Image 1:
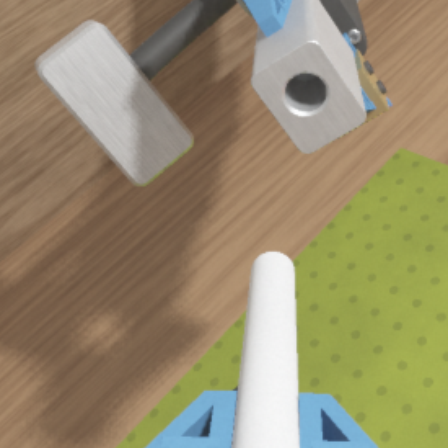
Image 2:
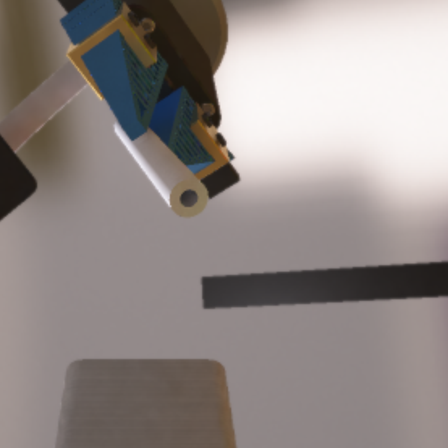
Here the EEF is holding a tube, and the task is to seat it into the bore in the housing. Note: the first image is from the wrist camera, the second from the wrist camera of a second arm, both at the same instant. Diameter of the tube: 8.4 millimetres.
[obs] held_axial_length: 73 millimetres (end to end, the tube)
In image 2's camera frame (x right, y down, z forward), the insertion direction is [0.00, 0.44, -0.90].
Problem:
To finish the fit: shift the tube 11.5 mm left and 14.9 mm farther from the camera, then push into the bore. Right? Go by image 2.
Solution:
No. Tilt the tube's back end 12° right and 8° closer to the camera, pivoting on its tip. Then make that move, and slide it straight in.
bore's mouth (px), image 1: [305, 94]
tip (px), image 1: [272, 272]
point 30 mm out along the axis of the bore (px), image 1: [308, 154]
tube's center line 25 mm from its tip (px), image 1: [270, 336]
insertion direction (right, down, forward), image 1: [-0.01, -0.45, 0.89]
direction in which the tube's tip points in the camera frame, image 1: [-0.02, -0.22, 0.97]
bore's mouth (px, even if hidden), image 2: [134, 406]
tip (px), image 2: [188, 198]
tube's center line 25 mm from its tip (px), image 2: [162, 167]
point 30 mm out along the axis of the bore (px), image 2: [136, 301]
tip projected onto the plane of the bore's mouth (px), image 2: [204, 328]
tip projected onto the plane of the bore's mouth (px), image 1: [276, 158]
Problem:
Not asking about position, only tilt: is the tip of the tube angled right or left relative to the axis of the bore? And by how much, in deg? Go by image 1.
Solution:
0°
